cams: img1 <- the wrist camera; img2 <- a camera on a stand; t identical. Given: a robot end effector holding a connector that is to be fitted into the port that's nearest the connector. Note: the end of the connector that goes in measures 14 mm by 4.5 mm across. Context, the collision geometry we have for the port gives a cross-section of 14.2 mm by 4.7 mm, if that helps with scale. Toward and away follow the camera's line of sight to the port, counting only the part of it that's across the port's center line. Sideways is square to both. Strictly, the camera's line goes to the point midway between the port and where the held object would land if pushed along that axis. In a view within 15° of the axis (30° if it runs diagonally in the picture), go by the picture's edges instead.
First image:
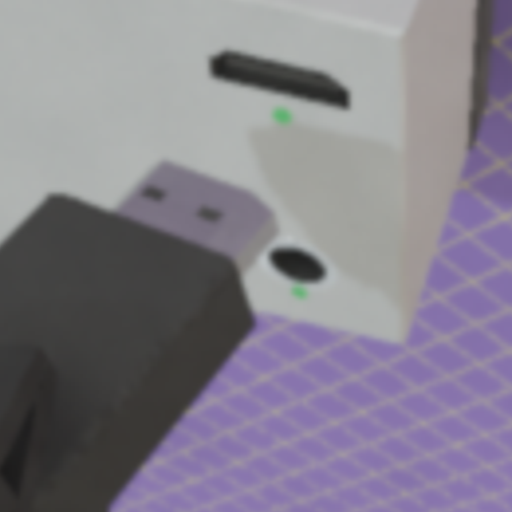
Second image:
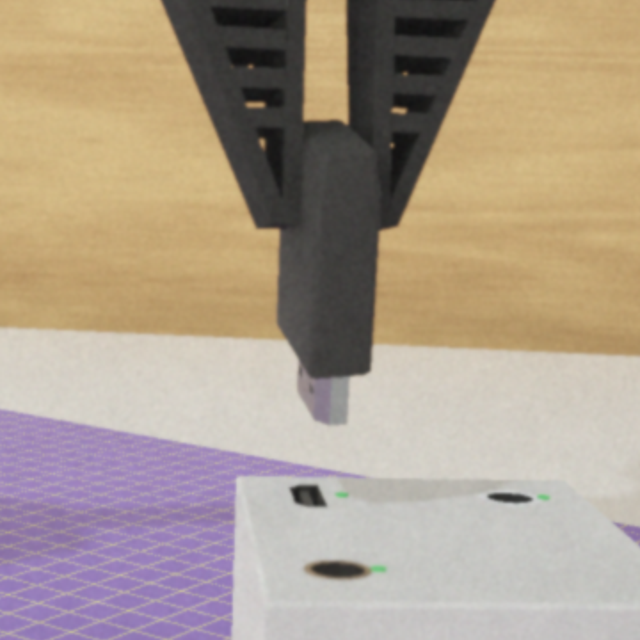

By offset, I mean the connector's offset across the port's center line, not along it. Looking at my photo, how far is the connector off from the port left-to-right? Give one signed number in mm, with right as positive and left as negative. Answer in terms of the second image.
+1.3 mm
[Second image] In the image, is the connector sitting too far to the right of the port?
Yes
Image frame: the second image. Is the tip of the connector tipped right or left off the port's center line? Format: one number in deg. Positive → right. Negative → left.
-1
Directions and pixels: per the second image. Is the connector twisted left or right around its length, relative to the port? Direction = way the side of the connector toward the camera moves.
Right
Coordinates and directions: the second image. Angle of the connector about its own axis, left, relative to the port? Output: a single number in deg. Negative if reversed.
-10
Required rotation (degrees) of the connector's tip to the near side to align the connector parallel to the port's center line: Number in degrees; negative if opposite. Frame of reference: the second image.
+15
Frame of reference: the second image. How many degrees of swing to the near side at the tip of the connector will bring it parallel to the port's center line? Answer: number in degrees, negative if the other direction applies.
+15
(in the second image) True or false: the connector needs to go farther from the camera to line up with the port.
True
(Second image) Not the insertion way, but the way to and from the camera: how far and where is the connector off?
1.8 mm too close to the camera
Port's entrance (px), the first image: [279, 78]
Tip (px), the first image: [214, 190]
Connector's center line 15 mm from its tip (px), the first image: [116, 301]
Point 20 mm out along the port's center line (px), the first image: [212, 236]
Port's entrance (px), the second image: [307, 495]
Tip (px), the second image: [319, 405]
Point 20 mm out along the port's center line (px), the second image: [311, 363]
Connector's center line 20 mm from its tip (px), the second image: [325, 279]
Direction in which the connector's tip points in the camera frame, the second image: [-0.02, 0.93, 0.38]
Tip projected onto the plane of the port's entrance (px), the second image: [316, 498]
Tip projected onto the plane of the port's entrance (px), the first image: [261, 81]
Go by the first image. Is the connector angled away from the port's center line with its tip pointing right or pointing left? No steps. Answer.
Right
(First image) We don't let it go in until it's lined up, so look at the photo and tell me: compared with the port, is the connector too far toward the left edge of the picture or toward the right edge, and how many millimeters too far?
Toward the left edge, 1.4 mm
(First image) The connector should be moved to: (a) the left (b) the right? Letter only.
b
